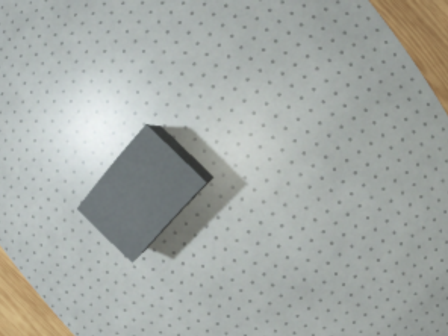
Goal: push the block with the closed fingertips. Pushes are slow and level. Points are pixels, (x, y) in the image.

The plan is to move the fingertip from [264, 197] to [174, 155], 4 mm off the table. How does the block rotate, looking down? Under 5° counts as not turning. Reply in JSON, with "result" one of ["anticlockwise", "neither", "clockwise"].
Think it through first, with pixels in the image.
In the image, it goes mostly left.
The center of mass is at [145, 191]. Projected to the push's height, it's at [151, 189].
The push's line passes above the center of mass.
Pushing left, above the center of mass, turns it counterclockwise.
Answer: {"result": "anticlockwise"}
